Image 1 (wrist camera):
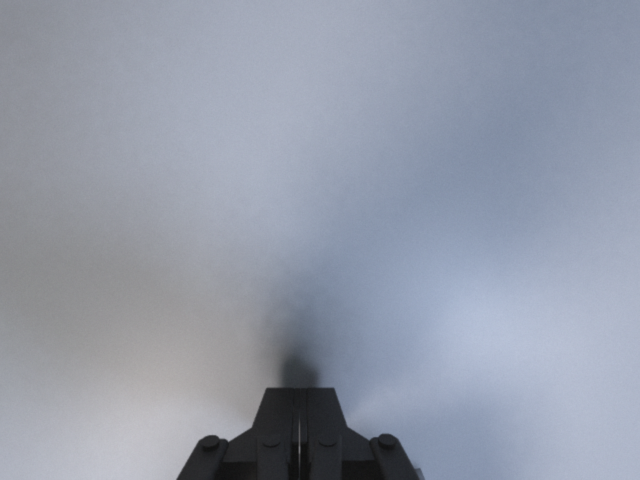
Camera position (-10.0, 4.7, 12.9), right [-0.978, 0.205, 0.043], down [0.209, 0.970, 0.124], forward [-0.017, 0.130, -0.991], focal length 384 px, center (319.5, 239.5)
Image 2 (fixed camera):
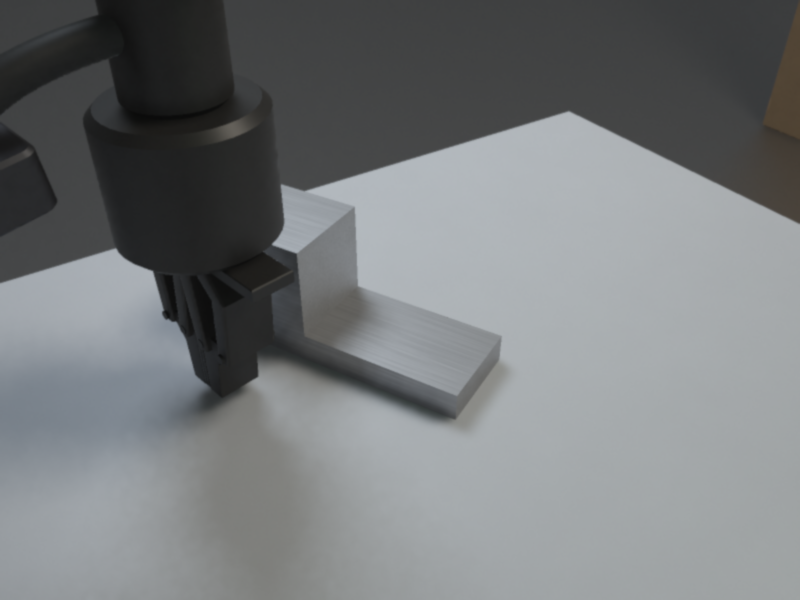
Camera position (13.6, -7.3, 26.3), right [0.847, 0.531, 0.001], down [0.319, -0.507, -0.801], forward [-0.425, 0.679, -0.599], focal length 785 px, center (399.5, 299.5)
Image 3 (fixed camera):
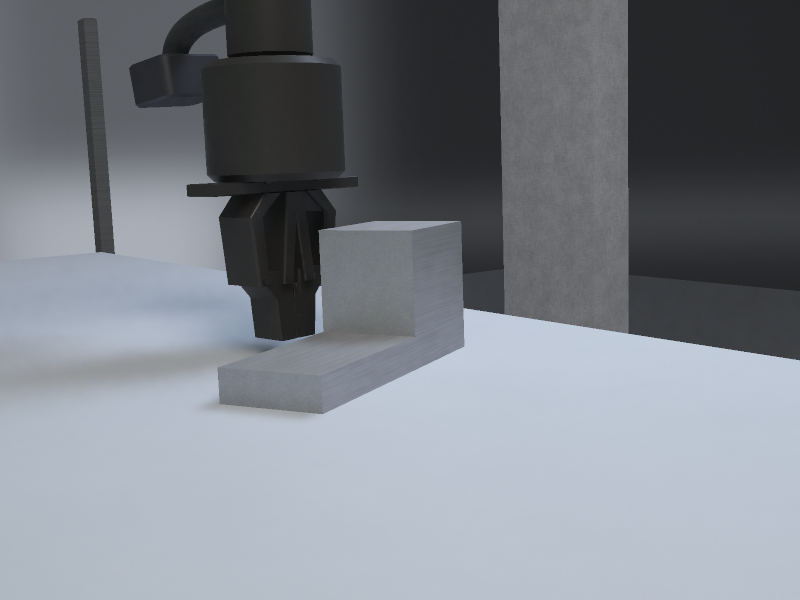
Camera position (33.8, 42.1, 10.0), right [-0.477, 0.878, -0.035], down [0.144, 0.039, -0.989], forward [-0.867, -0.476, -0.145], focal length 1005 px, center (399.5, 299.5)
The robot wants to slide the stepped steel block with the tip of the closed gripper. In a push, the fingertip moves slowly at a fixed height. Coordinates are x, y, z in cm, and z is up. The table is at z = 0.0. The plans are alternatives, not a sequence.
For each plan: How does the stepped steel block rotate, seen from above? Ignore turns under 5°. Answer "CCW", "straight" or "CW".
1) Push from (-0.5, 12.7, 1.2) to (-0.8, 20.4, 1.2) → CCW
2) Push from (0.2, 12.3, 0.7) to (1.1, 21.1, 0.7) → CCW
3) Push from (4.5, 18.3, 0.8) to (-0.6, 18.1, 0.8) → straight
